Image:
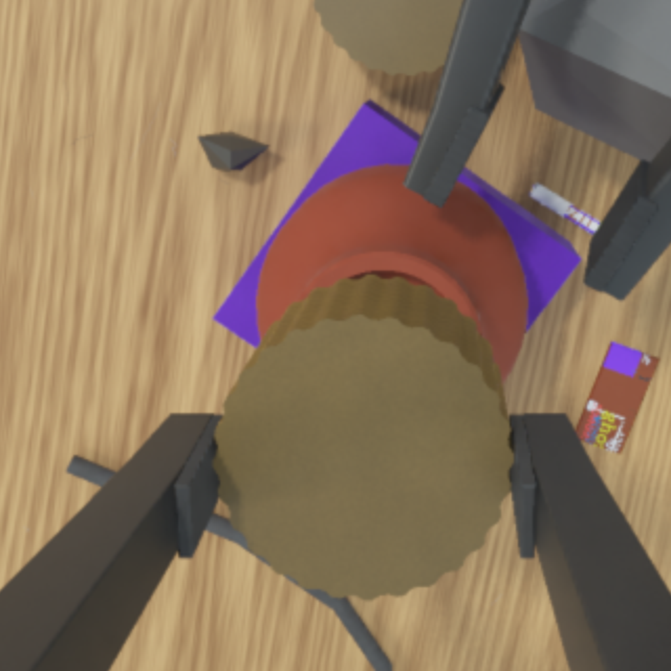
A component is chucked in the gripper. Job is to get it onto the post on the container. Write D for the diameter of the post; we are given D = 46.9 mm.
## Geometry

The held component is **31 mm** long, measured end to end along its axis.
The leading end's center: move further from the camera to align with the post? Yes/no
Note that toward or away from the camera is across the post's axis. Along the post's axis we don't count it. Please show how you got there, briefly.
Leading end at (375, 400), post at (384, 349)
Gap along the axis ≈ 29.3 mm
Pushed straight on, it lands at (383, 357)
Its miss has a component of 7.5 px further from the camera
Scale that way ≈ 4.09 px/mm
Offset = 7.5 / 4.09 = 1.8 mm
=> no
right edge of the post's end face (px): (477, 367)
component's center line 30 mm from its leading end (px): (363, 458)
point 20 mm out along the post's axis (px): (378, 376)
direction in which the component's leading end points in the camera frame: [0.00, -0.16, 0.99]
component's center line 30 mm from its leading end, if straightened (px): (363, 458)
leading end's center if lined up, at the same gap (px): (375, 391)
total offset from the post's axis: 1.9 mm
